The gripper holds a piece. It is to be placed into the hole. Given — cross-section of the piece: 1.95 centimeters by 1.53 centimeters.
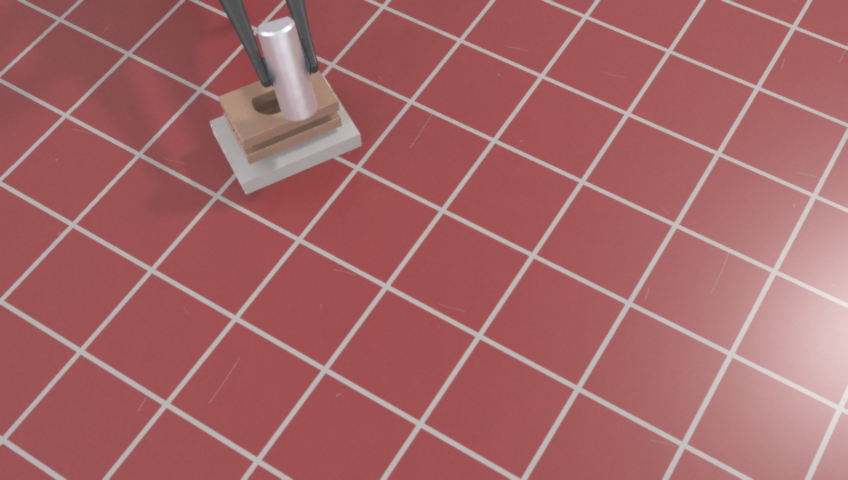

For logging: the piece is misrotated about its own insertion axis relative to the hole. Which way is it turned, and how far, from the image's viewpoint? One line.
clockwise 9.0 degrees
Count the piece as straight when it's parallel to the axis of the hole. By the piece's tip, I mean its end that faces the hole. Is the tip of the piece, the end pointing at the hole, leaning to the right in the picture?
Yes
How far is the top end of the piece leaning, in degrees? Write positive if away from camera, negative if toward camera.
+19.5°
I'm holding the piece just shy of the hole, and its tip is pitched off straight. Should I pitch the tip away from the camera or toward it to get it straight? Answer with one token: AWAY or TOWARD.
AWAY
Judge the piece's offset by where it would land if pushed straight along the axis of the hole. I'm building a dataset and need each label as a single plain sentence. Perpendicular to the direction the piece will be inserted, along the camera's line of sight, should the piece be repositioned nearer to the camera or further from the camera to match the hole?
It should be repositioned further from the camera.
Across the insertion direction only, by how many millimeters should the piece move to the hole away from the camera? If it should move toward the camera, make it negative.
+19 mm
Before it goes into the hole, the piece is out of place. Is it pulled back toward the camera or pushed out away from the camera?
Pulled back
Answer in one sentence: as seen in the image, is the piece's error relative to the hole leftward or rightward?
Its error is rightward.
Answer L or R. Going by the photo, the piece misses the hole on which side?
R
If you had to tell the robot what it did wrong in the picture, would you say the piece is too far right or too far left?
I'd say it's too far right.
